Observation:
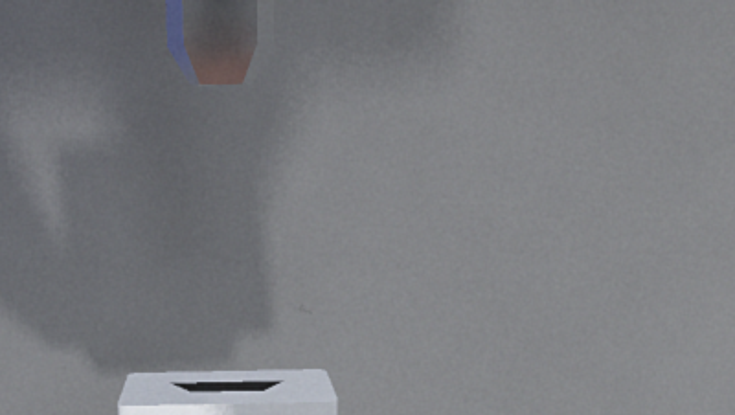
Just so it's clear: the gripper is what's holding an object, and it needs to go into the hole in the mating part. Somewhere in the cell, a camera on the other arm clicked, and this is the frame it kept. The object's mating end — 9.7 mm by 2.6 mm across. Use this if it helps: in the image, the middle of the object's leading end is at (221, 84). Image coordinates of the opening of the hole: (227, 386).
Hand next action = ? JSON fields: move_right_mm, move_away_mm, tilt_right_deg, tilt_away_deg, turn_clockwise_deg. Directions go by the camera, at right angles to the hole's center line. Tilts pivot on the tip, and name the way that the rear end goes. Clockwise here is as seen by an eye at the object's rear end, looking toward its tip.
{"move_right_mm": 0.0, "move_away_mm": 0.0, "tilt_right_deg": 0, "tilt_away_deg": 0, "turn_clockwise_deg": 0}
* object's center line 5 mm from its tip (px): (220, 25)
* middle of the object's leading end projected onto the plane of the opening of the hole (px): (227, 386)
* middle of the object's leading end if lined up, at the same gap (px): (221, 84)
